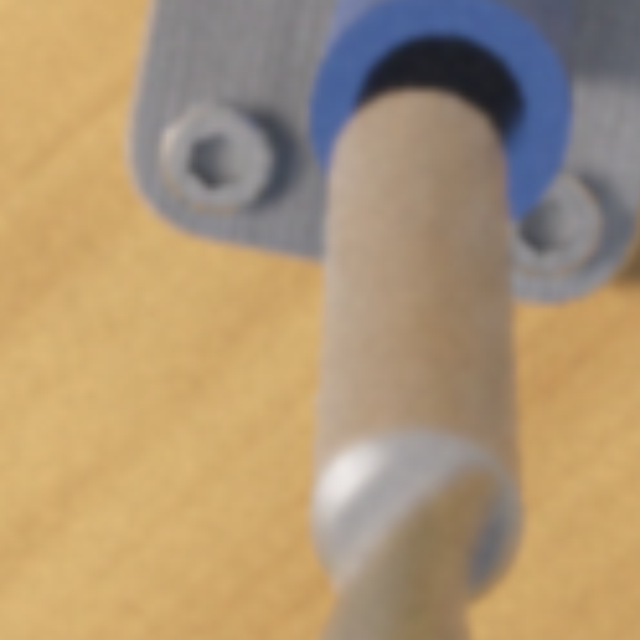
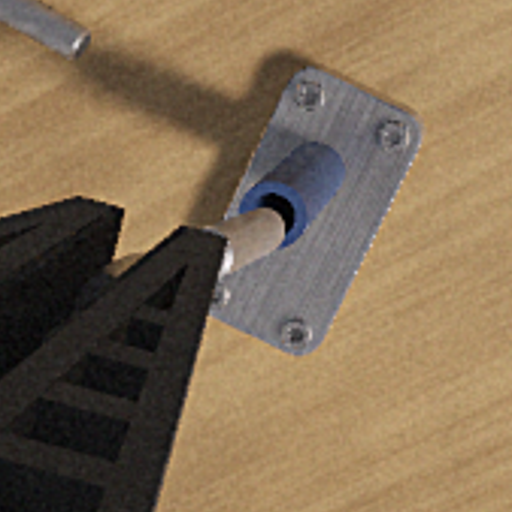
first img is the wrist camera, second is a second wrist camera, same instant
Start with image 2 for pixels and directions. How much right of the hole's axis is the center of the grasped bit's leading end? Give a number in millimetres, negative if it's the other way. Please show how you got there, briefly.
Leading end at (263, 230), hole at (272, 215)
Gap along the axis ≈ 9.1 mm
Pushed straight in, it lands at (276, 216)
Its miss has a component of 3.5 px right
Scale that way ≈ 5.73 px/mm
Offset = 3.5 / 5.73 = 0.6 mm
Answer: +0.6
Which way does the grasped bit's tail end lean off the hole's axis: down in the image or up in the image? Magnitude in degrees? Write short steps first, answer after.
Leading end at (263, 230)
20 mm back along its center line: (231, 244)
If it were straight, that would be at (231, 263)
The difference has a component of 19.2 px up in the image
At about 6.41 px/mm, that's 19.2 / 6.41 = 3.0 mm
Its tail end leans asin(3.0 / 20) = 9° that way, so its leading end points down in the image
Answer: 9° up
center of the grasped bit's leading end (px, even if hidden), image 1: (418, 165)
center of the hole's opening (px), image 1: (440, 116)
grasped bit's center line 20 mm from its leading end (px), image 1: (418, 362)
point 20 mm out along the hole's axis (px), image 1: (423, 231)
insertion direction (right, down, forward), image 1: [0.01, -0.19, 0.98]
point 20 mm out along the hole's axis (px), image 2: (243, 246)
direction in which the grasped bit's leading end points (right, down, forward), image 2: [0.02, 0.01, 1.00]
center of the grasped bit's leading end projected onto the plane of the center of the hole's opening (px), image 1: (426, 116)
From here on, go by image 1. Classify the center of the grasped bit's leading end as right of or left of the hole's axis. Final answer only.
left
